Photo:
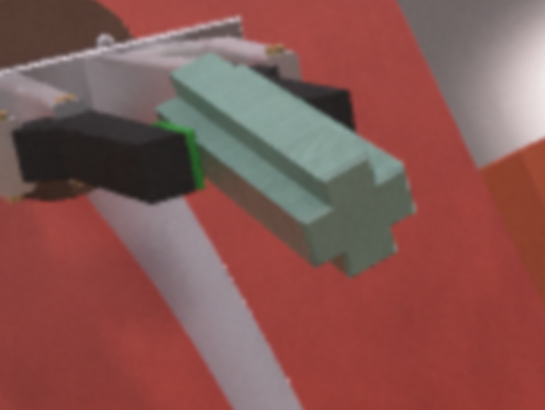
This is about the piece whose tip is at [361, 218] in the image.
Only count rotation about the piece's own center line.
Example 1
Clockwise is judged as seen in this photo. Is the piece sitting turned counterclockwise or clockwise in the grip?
counterclockwise
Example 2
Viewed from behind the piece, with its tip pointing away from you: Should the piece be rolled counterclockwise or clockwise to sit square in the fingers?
counterclockwise
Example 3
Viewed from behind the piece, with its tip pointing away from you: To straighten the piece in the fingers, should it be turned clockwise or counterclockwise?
counterclockwise
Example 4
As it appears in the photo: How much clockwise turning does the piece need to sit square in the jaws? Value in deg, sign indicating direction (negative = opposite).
+14
